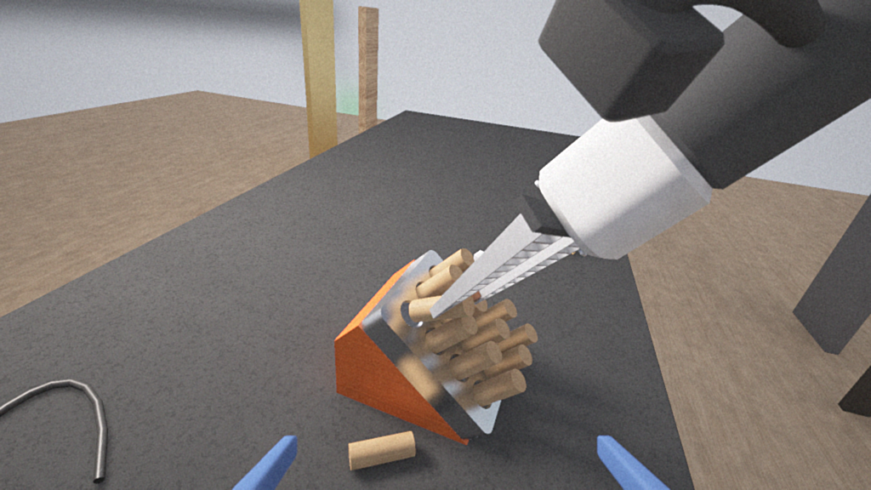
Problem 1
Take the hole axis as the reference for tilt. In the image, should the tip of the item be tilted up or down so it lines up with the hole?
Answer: down
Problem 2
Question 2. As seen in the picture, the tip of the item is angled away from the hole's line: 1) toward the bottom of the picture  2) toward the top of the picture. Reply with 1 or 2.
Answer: 2
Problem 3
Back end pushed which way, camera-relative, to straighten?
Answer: Toward the camera.
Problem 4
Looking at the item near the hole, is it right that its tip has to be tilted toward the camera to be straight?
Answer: No
